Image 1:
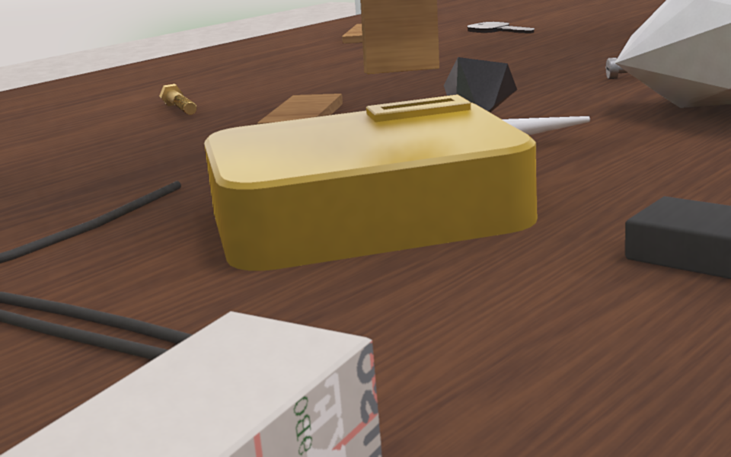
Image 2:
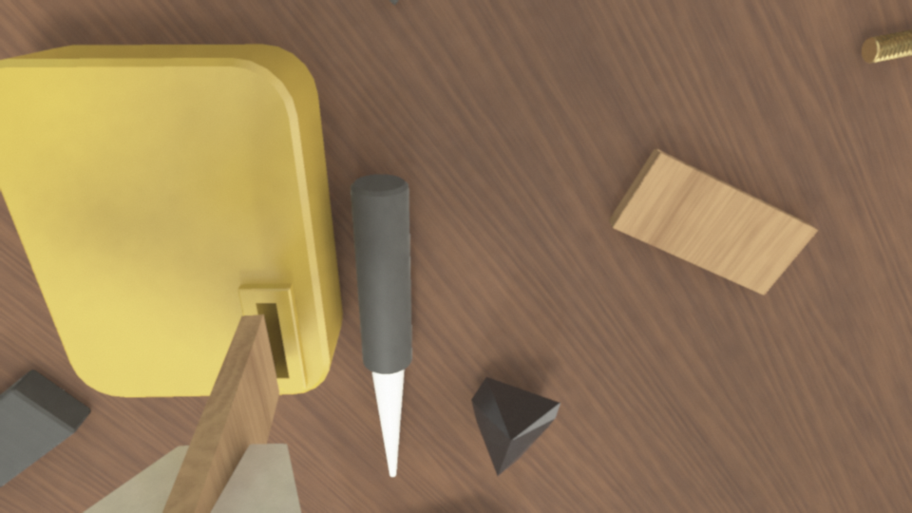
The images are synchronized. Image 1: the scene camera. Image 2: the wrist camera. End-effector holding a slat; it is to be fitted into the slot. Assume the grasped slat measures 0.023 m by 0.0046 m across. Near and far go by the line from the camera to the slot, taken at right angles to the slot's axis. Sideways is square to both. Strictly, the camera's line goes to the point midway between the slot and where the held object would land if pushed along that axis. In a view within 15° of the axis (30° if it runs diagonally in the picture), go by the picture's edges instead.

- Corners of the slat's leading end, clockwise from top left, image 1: (364, 72), (435, 67), (439, 68), (367, 74)

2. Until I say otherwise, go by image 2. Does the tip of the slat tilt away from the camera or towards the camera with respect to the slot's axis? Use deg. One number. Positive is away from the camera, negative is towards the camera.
0
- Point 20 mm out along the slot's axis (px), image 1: (413, 39)
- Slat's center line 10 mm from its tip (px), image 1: (400, 38)
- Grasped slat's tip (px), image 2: (261, 355)
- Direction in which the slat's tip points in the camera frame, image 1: [0.06, 0.97, 0.26]

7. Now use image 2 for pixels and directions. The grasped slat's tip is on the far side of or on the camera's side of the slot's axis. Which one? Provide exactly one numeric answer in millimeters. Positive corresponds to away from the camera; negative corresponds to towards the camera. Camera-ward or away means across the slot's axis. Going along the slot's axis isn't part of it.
-4

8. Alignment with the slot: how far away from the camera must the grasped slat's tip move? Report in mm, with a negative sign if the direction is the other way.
4
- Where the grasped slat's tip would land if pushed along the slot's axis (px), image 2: (274, 328)
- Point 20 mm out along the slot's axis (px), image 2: (248, 396)
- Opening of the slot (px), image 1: (417, 103)
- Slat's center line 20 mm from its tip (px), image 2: (241, 420)
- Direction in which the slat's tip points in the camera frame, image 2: [-0.10, -0.49, 0.86]

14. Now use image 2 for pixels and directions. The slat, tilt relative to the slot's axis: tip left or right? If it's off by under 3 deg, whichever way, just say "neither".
Left
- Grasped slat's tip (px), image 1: (401, 70)

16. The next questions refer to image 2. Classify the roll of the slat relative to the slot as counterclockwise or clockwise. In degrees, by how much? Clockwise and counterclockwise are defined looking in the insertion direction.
0 deg
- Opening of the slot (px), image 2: (273, 342)
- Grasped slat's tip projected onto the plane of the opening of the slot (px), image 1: (404, 104)
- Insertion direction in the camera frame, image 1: [0.08, 0.94, 0.33]

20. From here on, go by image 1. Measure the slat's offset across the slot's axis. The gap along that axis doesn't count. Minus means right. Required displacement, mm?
-4 mm

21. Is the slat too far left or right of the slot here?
left
